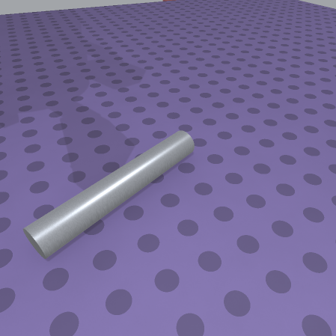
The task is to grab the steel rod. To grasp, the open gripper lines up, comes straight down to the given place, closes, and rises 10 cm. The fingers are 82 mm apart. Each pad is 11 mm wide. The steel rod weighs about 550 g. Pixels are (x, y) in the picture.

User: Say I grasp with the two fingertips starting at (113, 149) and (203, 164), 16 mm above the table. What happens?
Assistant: It slips out of the fingers as they lift.
